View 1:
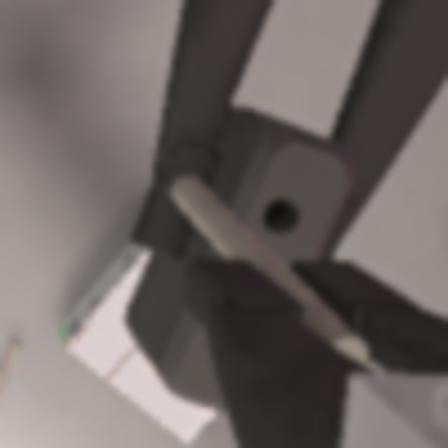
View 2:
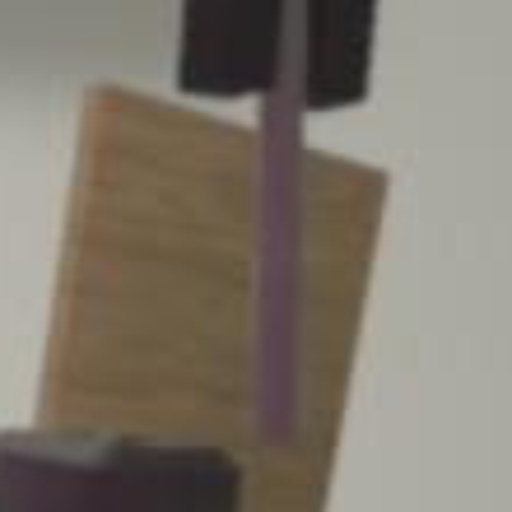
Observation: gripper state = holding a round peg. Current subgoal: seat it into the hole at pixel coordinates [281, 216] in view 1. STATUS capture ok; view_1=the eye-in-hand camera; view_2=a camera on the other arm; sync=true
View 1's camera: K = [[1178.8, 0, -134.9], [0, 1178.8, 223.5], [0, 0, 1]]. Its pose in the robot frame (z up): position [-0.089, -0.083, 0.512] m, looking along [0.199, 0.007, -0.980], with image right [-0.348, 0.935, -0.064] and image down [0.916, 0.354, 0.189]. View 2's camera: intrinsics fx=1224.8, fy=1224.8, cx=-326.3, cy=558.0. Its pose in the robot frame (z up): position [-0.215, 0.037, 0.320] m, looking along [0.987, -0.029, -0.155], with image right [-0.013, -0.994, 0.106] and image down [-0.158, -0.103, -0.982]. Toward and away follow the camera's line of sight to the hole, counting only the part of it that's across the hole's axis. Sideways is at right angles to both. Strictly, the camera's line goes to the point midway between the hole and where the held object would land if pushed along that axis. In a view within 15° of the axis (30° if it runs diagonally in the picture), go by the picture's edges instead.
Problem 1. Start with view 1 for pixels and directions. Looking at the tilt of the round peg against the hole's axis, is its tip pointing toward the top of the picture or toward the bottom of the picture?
up
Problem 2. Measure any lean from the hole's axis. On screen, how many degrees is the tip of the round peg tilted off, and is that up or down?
5.3°, up
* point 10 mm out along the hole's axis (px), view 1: (303, 230)
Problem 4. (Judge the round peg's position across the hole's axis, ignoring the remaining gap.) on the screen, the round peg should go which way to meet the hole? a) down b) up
a
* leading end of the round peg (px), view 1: (187, 190)
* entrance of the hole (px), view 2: (138, 441)
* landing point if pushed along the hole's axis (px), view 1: (187, 189)
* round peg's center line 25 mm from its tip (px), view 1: (235, 240)
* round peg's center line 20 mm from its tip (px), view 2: (278, 265)
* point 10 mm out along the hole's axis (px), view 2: (146, 352)
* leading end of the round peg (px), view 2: (275, 441)
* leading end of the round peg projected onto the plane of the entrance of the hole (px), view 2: (275, 445)
